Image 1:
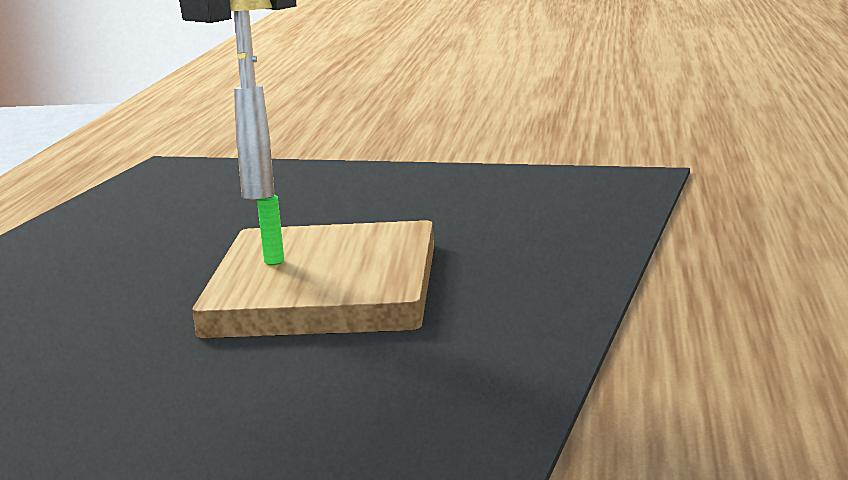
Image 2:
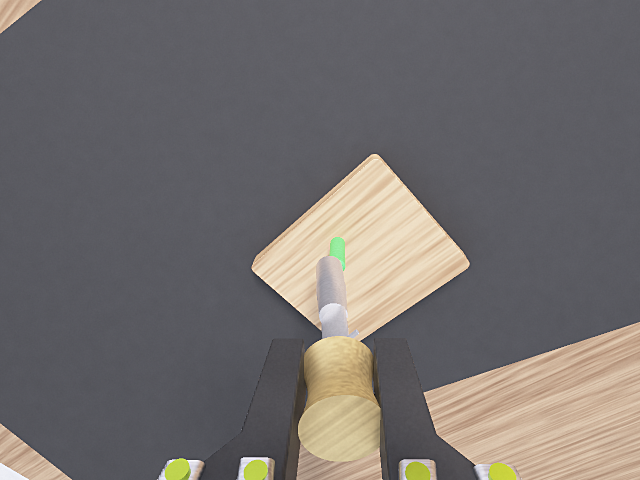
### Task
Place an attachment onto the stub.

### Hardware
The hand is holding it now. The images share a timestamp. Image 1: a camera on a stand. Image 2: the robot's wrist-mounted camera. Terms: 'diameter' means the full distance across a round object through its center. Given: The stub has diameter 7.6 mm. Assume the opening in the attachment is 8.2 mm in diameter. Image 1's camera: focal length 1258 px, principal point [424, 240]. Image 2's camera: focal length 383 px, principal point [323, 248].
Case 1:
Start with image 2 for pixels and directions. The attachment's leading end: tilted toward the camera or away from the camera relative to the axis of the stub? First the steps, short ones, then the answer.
Leading end at [329, 267]
50 mm back along its center line: [334, 333]
If it were straight, that would be at [324, 341]
The difference has a component of 8.0 px toward the camera
At about 2.36 px/mm, that's 8.0 / 2.36 = 3.4 mm
Its rear end leans asin(3.4 / 50) = 4° that way, so its leading end points away from the camera
So: Away
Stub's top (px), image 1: [267, 195]
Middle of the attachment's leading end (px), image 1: [258, 196]
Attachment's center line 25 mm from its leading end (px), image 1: [251, 127]
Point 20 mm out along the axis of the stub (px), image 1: [261, 142]
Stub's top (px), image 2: [336, 267]
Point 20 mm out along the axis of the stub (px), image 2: [336, 292]
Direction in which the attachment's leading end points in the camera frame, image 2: [-0.02, -0.39, 0.92]
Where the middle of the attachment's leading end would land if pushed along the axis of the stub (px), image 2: [329, 266]
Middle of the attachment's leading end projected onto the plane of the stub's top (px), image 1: [258, 198]
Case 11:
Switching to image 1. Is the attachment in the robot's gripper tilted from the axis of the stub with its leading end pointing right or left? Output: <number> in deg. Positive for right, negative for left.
-1
